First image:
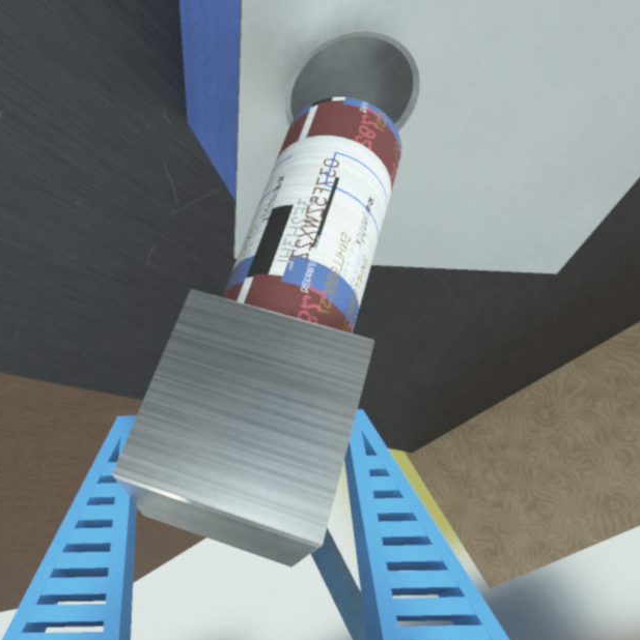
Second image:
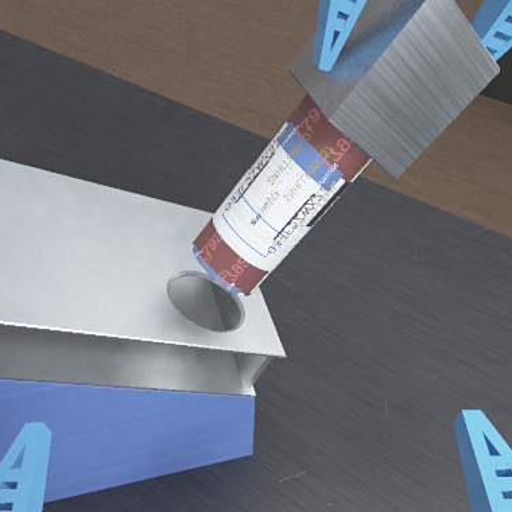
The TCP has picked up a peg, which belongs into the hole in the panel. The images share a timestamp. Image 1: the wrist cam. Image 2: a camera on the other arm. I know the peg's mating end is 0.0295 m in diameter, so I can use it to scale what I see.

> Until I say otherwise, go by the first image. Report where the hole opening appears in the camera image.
(350, 101)
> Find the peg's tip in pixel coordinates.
(341, 151)
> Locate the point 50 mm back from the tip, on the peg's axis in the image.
(288, 309)
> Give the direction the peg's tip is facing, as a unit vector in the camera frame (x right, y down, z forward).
[0.33, -0.87, 0.36]
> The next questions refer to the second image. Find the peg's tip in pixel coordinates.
(223, 267)
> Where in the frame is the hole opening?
(207, 300)
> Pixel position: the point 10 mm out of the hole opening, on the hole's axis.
(217, 281)
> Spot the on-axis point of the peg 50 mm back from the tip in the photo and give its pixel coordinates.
(314, 157)
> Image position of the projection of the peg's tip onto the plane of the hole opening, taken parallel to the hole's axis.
(208, 293)
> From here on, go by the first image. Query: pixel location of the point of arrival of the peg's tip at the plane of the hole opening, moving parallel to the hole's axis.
(340, 115)
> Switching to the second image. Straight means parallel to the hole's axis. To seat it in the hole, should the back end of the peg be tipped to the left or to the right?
left
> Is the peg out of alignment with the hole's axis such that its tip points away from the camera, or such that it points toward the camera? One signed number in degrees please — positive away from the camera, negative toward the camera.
-11
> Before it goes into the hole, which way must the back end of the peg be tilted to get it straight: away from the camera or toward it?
The back end must be tilted 11° toward the camera.
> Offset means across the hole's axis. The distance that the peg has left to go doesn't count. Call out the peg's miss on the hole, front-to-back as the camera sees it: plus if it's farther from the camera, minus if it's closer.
+4.5 mm
